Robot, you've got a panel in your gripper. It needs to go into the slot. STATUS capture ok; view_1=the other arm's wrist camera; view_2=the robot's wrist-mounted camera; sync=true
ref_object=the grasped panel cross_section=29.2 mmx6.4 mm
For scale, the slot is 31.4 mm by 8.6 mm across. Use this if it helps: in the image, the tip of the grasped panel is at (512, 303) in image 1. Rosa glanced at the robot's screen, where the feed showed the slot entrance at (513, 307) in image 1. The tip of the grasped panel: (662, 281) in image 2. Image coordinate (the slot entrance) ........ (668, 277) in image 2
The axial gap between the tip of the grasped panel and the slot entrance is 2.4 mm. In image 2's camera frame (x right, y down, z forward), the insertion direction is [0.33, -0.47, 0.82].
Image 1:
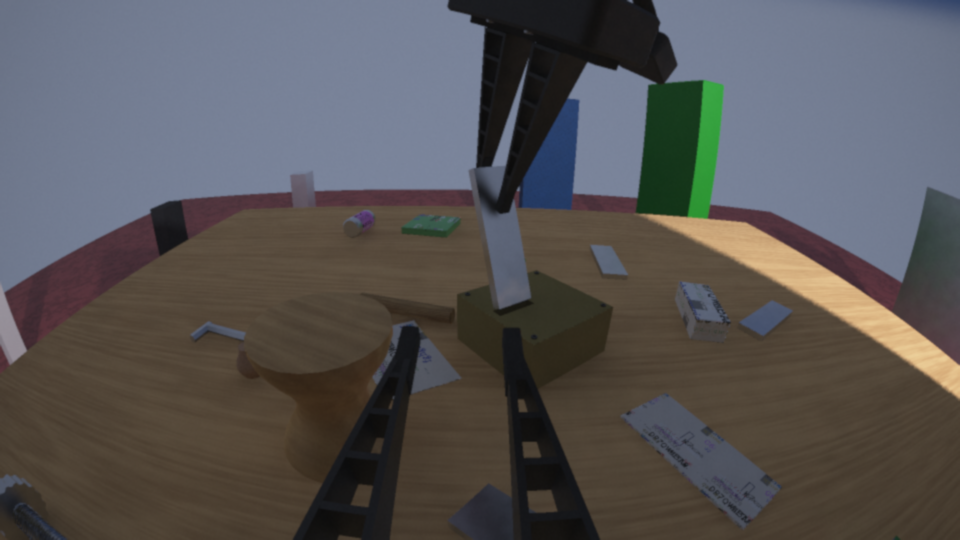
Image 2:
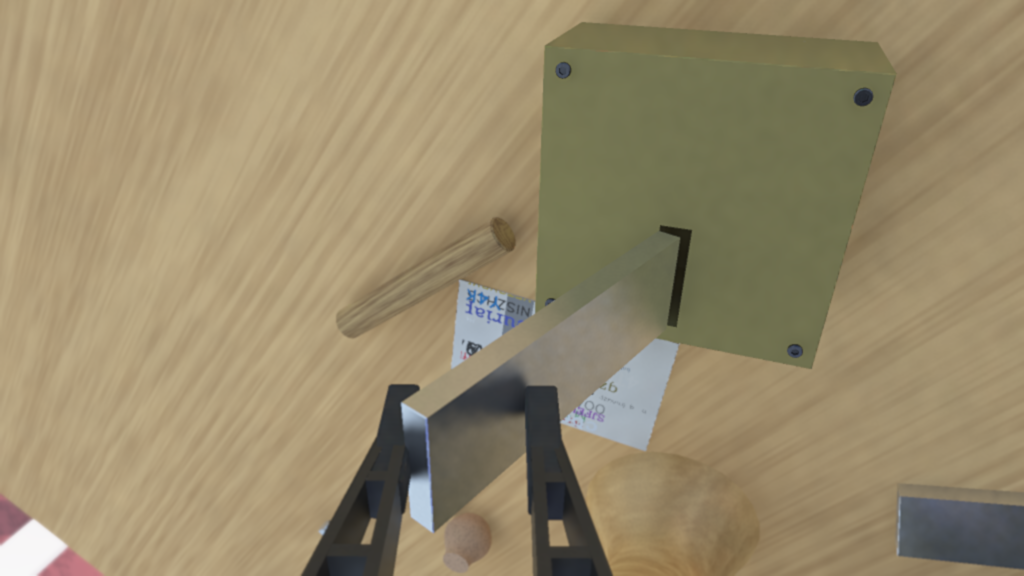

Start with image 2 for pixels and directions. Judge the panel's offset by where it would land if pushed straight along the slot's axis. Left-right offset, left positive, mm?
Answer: 1.3 mm
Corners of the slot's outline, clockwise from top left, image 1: (492, 310), (526, 298), (534, 303), (500, 316)
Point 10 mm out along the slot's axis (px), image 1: (514, 294)
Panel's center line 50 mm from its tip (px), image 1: (500, 232)
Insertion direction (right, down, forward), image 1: [-0.02, 0.92, 0.39]
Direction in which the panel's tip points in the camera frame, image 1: [0.18, 0.98, 0.12]
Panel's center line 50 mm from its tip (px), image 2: (557, 362)
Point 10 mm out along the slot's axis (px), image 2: (663, 295)
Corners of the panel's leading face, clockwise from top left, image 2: (658, 230), (680, 237), (666, 328), (646, 320)
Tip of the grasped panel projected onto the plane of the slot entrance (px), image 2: (664, 277)
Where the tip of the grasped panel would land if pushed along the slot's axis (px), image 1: (512, 306)
